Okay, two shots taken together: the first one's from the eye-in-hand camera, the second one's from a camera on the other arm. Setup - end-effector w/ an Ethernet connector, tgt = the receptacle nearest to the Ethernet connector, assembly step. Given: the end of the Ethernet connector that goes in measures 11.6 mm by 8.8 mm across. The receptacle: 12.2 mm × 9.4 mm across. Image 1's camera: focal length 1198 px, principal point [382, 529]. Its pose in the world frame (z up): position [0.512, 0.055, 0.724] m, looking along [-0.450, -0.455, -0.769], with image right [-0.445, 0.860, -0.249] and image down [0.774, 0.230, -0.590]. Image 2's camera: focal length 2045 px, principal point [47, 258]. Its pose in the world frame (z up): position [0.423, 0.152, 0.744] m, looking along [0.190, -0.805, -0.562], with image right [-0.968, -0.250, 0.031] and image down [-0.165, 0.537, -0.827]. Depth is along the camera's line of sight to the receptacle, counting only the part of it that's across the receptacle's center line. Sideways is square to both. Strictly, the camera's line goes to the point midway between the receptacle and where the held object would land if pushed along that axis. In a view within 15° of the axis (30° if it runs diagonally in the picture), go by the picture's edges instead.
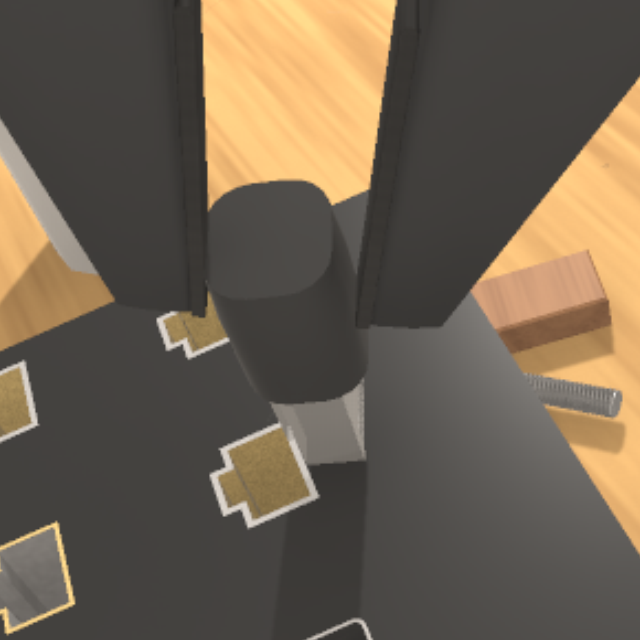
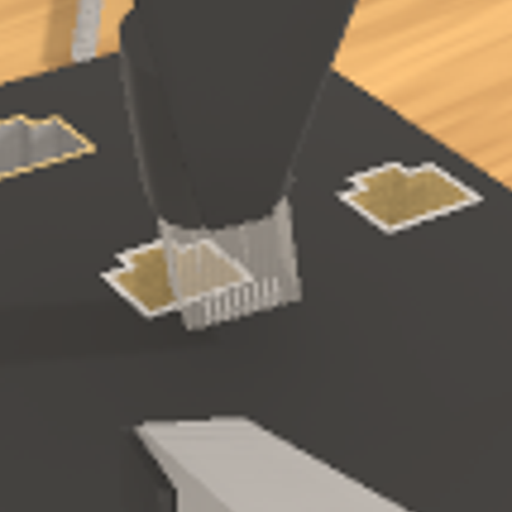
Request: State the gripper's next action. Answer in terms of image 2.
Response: Tilt the Ethernet connector's rear end 11° right and 10° farther from the camera, pivoting on its tip. Roll it 21° counterclockwise, as seen from its rear end. Shift the Ethernet connector 5.9 mm left and 7.8 mm farther from the camera. Then push it straight in.
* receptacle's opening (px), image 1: [268, 472]
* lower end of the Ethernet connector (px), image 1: [335, 418]
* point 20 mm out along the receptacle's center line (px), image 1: [206, 352]
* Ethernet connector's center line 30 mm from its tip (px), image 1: [275, 260]
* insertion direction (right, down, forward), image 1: [0.25, 0.59, 0.77]
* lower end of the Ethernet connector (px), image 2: [235, 295]
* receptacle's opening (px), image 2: [178, 277]
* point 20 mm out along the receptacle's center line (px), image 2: [192, 111]
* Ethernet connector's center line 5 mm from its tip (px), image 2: [229, 258]
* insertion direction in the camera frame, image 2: [-0.03, 0.83, 0.56]
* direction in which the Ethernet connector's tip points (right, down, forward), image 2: [0.18, 0.72, 0.67]
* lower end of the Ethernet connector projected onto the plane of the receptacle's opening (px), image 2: [232, 326]
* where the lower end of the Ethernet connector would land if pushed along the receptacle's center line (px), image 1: [345, 440]

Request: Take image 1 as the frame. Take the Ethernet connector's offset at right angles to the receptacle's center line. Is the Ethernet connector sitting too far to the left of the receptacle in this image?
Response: No

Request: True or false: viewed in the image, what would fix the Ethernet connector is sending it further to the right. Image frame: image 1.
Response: False
